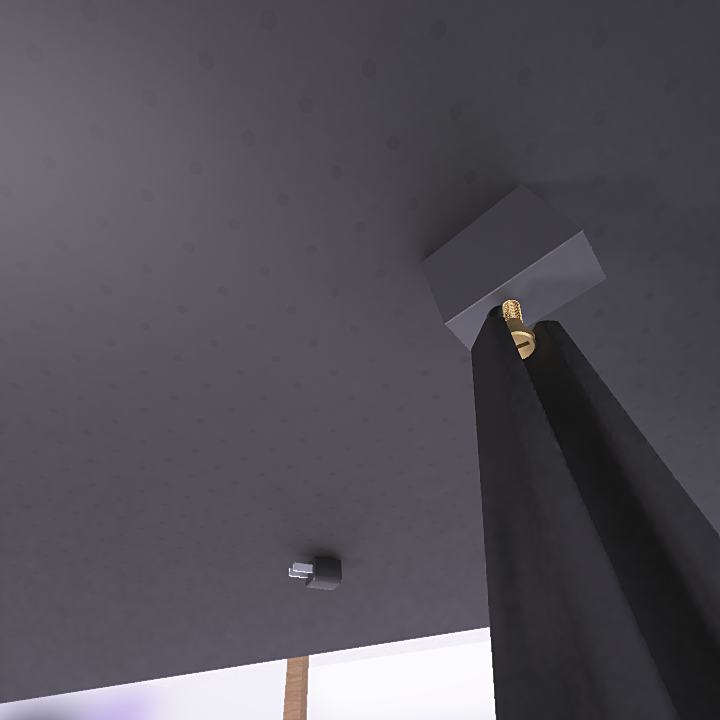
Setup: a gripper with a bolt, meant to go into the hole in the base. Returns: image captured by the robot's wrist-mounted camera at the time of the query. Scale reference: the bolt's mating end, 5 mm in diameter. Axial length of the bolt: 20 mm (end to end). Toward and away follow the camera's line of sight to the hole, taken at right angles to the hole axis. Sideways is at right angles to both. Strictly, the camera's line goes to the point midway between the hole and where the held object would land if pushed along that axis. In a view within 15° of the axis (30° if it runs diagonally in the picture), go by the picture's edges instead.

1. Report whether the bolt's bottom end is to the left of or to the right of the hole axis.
Right
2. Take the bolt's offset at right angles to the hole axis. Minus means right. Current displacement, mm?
-4 mm
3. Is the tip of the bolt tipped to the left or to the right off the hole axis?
Right
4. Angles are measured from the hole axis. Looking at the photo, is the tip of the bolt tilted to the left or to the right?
To the right.
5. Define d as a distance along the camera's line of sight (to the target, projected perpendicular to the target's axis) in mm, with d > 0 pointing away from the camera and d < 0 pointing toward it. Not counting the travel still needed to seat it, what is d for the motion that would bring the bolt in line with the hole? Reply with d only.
1
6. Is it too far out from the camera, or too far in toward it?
Too far in toward the camera, 1 mm.
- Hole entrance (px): (499, 315)
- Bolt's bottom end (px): (510, 306)
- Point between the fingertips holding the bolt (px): (512, 334)
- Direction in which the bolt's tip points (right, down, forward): [0.25, -0.63, 0.73]
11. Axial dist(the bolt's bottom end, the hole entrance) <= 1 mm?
Yes
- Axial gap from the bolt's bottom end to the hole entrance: 1 mm
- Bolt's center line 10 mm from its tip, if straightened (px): (524, 325)
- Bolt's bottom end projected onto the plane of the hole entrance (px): (509, 304)
